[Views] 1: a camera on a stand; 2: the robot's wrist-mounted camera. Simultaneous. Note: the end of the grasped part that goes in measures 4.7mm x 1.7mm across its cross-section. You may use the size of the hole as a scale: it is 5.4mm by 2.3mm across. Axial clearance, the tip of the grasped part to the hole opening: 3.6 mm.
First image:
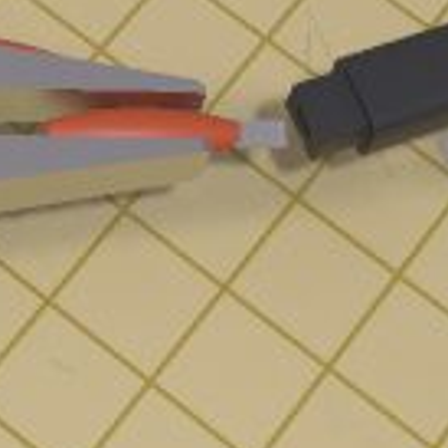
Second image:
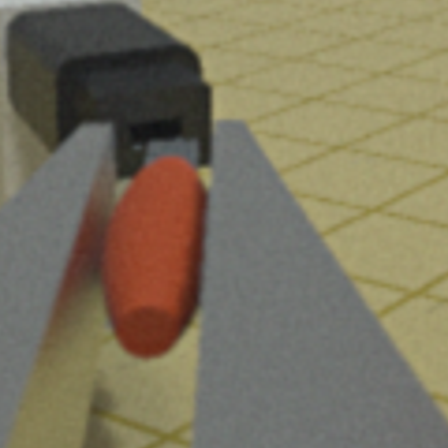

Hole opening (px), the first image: (302, 122)
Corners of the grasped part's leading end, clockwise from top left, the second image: (149, 142), (198, 140), (199, 156), (150, 158)
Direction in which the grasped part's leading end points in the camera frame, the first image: [1.00, 0.02, 0.06]
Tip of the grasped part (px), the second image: (174, 149)
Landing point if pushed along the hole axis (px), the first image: (303, 128)
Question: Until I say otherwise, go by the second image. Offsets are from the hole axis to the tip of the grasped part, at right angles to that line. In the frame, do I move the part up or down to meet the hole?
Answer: up
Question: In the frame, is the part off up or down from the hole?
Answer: down
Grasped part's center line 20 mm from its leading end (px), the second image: (164, 221)
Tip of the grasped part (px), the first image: (285, 134)
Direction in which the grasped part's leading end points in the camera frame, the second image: [-0.06, -0.11, 0.99]
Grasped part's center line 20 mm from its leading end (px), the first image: (172, 133)
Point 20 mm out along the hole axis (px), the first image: (199, 156)
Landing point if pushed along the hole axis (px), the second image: (163, 140)
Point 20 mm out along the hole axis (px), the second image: (221, 189)
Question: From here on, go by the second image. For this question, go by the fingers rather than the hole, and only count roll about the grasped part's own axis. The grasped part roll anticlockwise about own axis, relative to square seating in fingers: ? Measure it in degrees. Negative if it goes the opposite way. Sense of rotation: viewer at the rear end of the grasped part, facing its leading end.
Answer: 0
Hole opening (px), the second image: (156, 132)
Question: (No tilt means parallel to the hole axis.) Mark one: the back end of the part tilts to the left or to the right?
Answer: left
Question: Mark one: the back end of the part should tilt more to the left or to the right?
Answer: right
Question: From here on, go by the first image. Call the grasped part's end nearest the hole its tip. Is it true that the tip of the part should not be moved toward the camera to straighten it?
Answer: Yes
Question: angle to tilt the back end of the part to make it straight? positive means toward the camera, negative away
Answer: +7°
